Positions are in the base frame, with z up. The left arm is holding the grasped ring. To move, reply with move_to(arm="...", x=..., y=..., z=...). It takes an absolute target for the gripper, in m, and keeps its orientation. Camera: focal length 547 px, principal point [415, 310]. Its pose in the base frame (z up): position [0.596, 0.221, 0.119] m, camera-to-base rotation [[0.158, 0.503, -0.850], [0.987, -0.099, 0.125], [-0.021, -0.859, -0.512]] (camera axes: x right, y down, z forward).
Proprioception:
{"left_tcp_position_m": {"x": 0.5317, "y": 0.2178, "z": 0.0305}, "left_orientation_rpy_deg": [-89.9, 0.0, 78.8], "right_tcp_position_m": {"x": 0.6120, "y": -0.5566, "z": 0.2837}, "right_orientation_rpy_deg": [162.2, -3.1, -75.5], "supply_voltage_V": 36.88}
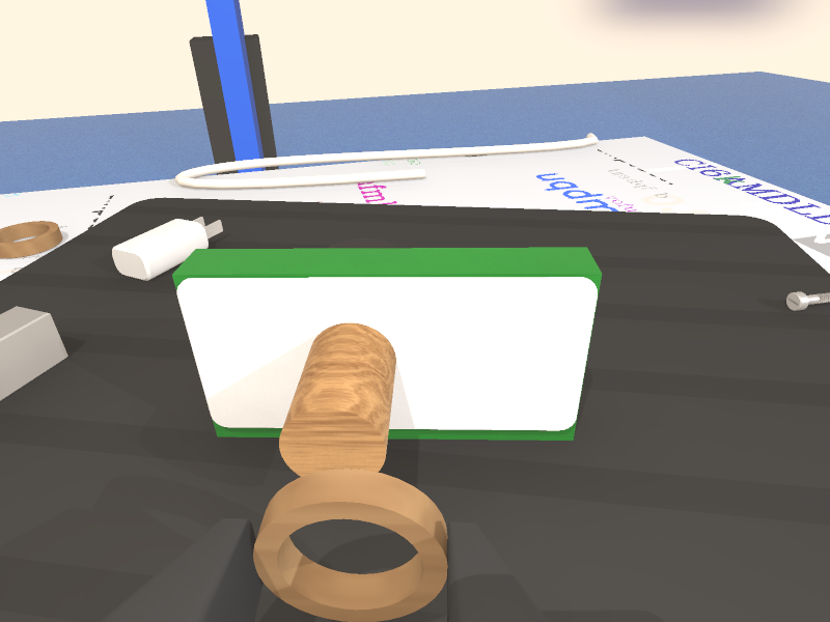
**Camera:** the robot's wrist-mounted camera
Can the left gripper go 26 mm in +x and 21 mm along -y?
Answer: move_to(arm="left", x=0.5577, y=0.1968, z=0.0305)

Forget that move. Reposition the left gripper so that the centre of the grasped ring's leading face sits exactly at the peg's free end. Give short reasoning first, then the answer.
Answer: Now at {"x": 0.5317, "y": 0.2178, "z": 0.0305}
Move by {"x": -0.0205, "y": -0.0036, "z": 0.0020}
x: 0.5317 - 0.0205 = 0.5112
y: 0.2178 - 0.0036 = 0.2142
z: 0.0305 + 0.0020 = 0.0325
=> move_to(arm="left", x=0.5112, y=0.2142, z=0.0325)
